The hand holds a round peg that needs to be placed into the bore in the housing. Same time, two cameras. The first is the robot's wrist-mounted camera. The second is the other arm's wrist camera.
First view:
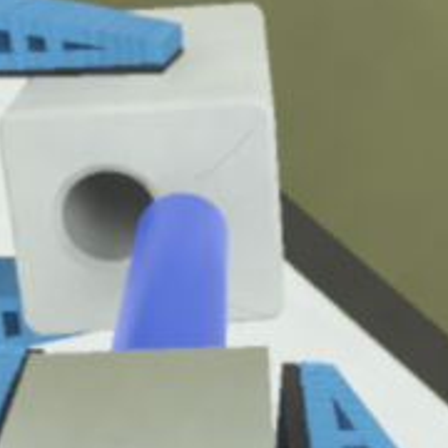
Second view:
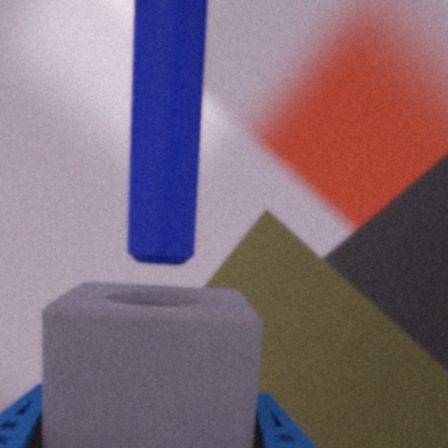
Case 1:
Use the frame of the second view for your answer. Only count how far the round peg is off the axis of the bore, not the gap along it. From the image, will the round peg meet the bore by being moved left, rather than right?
Yes
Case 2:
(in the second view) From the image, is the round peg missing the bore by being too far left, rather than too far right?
No
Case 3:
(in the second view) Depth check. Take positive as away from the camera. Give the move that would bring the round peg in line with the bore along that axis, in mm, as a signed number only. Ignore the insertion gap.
-12.0
